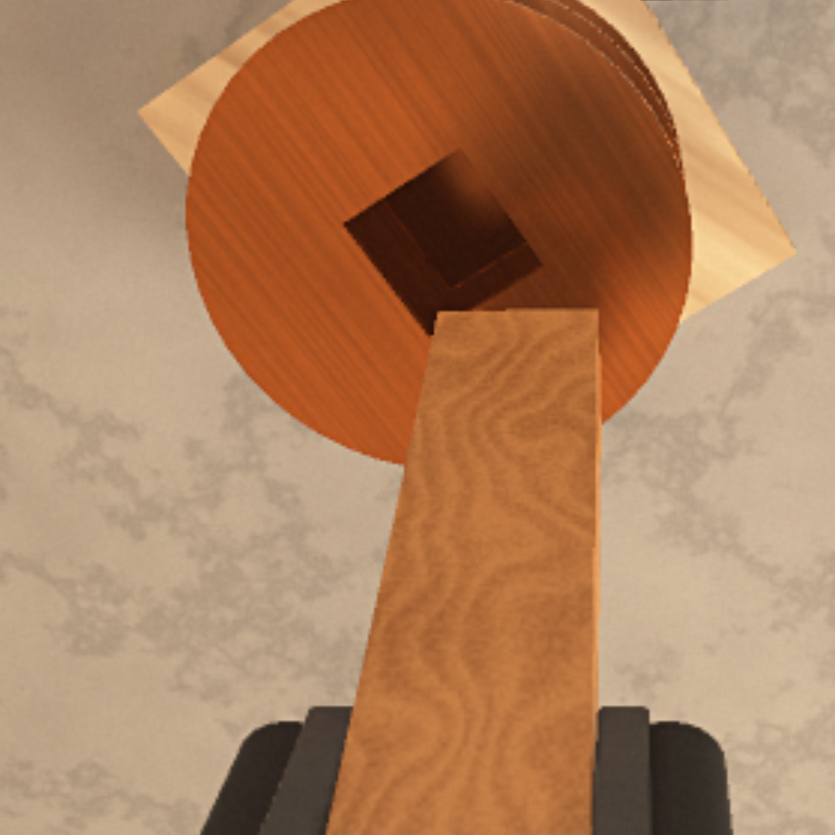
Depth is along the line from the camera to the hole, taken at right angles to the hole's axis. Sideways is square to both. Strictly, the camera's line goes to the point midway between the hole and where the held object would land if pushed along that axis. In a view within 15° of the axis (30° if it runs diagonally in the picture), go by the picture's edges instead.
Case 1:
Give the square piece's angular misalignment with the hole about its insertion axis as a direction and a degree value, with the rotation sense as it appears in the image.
clockwise 32 deg
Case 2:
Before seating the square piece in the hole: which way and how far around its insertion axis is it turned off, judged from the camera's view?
clockwise 32°
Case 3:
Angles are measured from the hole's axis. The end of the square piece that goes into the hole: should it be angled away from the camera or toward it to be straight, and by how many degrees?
Away from the camera, 13°
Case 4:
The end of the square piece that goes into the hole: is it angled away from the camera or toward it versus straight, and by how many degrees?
Toward the camera, 13°
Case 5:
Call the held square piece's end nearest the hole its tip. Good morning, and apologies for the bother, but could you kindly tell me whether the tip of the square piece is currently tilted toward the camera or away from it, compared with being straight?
Toward
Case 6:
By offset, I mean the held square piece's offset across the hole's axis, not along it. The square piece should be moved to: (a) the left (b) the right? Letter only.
a
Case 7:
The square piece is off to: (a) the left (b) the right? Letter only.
b
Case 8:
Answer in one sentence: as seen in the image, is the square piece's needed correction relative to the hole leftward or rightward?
Its needed correction is leftward.
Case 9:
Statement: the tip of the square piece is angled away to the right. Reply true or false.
false
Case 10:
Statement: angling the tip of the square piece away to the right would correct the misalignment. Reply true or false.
true
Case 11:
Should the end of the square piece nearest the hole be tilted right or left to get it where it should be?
right
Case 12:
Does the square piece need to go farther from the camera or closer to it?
Closer to the camera, by 9 mm.
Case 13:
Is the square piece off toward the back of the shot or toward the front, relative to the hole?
Toward the back
